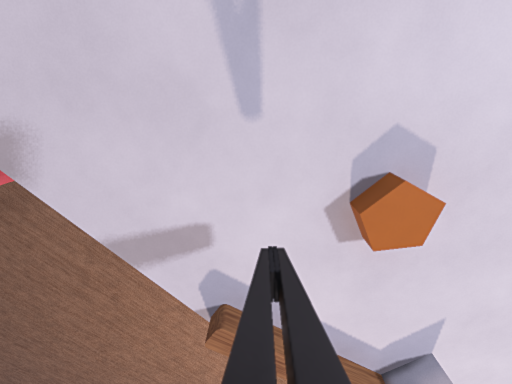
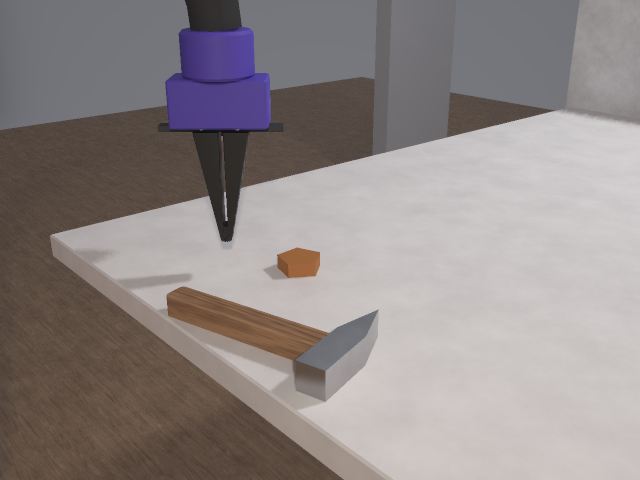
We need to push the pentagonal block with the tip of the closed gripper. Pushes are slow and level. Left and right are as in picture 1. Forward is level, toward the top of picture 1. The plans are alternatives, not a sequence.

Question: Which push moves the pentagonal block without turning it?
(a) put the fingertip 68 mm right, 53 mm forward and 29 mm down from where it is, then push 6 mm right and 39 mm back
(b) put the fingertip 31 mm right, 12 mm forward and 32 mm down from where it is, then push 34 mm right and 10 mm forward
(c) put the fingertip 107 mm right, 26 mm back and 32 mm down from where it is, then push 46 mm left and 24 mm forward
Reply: (a)
